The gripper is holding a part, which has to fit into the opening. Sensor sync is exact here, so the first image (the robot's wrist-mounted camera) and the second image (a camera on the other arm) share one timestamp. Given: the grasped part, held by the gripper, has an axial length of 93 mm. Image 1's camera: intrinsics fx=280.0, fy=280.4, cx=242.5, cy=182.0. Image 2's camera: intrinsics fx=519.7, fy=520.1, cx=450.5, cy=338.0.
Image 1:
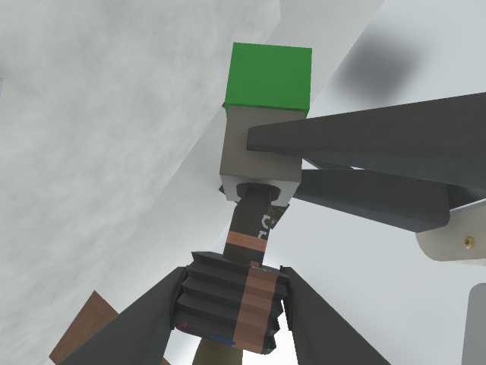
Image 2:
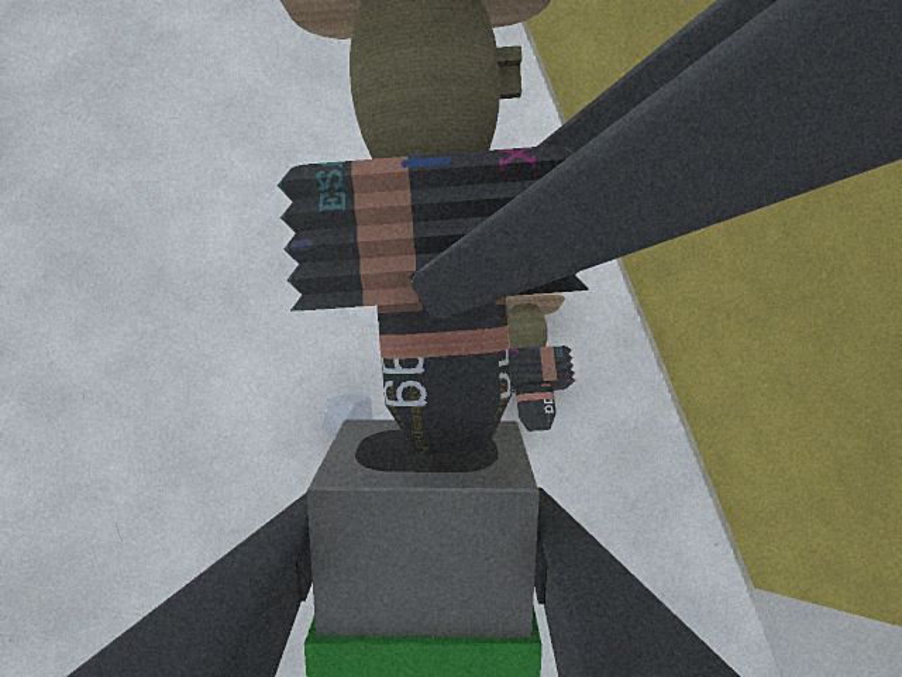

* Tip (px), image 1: (258, 192)
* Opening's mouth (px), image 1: (257, 193)
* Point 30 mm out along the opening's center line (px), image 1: (250, 275)
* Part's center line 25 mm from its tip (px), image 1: (242, 261)
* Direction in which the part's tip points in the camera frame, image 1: [0.24, -0.94, 0.22]
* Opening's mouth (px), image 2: (427, 449)
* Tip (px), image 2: (451, 444)
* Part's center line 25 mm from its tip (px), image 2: (441, 299)
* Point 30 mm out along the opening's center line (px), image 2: (426, 275)
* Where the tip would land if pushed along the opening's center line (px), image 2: (451, 450)
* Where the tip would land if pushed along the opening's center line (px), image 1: (259, 189)
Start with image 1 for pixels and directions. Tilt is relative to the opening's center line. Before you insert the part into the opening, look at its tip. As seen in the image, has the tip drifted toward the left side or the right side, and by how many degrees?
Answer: The right side, 8 degrees
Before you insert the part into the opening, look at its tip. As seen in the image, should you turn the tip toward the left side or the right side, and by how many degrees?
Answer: The left side, 8 degrees
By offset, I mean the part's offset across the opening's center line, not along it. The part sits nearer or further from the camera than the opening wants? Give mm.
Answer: Nearer, 4.2 mm.
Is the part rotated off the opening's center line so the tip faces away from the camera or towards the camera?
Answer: Towards
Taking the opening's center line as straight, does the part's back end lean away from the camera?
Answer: Yes
